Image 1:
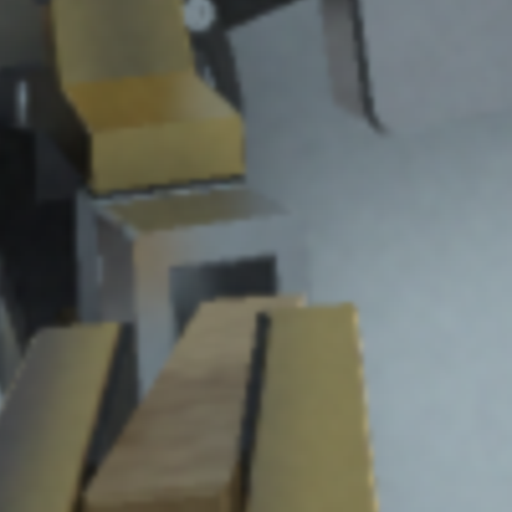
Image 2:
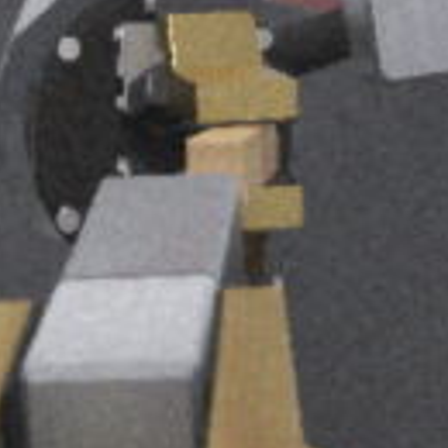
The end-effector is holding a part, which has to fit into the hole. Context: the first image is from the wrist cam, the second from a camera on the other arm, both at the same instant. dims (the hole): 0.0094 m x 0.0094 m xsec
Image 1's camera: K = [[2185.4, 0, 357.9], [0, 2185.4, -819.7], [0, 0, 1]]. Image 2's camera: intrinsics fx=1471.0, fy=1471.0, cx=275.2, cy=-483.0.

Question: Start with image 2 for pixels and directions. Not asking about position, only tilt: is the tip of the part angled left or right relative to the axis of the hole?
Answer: left
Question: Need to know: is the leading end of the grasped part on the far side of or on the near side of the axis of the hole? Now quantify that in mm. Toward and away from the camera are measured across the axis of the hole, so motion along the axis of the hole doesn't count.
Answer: 2.1 mm to the far side
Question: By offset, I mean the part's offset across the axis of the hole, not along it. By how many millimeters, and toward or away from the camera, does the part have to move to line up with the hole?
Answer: 2.1 mm toward the camera.
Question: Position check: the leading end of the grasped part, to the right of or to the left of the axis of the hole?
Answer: right
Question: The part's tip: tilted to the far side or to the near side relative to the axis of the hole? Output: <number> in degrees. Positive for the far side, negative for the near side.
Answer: -17
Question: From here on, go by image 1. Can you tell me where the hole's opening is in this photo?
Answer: [226, 320]
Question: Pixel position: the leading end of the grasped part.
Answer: [257, 352]
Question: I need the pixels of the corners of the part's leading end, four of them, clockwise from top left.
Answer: [209, 306], [298, 299], [305, 398], [215, 406]
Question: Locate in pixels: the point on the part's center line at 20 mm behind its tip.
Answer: [231, 411]
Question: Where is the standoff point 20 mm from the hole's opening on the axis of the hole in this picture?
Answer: [272, 358]
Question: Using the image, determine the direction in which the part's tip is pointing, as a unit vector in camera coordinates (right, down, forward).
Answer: [0.05, 0.30, 0.95]
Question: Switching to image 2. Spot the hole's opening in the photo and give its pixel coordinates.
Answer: [173, 246]
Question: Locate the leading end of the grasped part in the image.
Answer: [216, 173]
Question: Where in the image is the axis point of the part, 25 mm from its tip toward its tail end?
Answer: [234, 158]
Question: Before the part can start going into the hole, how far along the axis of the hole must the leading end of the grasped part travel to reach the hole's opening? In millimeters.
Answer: 27.9 mm
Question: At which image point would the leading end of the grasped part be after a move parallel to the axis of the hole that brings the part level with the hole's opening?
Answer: [192, 270]
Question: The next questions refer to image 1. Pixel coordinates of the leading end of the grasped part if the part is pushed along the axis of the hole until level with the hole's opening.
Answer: [194, 300]
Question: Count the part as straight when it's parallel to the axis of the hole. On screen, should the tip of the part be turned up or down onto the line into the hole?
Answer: down
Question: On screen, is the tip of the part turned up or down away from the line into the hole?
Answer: up
